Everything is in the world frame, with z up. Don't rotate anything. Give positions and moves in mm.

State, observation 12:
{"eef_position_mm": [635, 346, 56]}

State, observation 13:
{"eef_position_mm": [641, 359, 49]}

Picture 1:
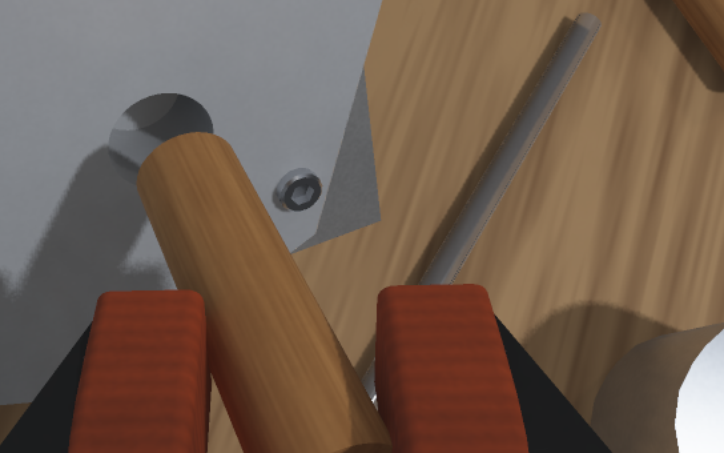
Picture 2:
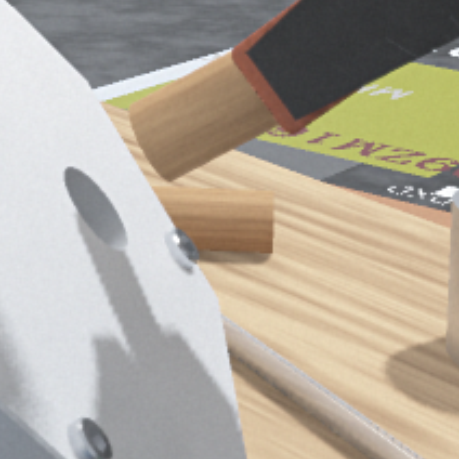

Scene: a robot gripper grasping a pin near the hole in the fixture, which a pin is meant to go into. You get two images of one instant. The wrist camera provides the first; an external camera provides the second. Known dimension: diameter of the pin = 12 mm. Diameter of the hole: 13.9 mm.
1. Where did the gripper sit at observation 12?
[635, 346, 56]
